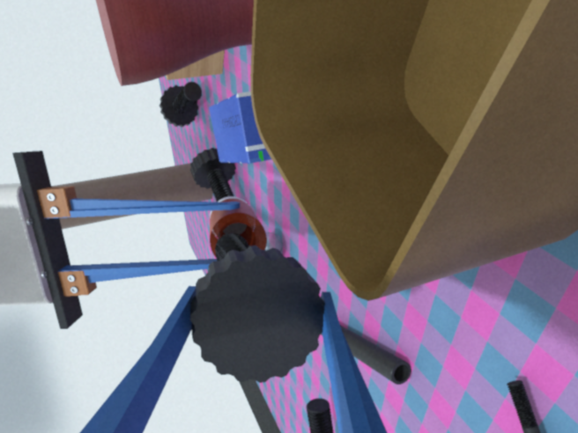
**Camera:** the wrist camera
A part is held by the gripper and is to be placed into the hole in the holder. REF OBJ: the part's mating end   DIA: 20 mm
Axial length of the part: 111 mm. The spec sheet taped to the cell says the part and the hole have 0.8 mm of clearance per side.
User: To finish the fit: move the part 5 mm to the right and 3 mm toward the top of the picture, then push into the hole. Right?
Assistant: Not yet. Tilt the part's rear end 3° to the left, pivoting on its tip. Then make that move, and push it straight in.
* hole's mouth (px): (238, 241)
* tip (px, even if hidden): (231, 249)
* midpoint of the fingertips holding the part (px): (260, 299)
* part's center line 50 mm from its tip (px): (241, 272)
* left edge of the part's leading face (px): (216, 249)
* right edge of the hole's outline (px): (256, 240)
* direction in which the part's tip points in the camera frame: [-0.21, -0.34, 0.92]
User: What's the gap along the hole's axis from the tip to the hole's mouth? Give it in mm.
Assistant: Hard to tell from nearly end-on: probably 1 to 28 mm. A look from the side would settle it.
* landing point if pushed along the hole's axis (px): (231, 246)
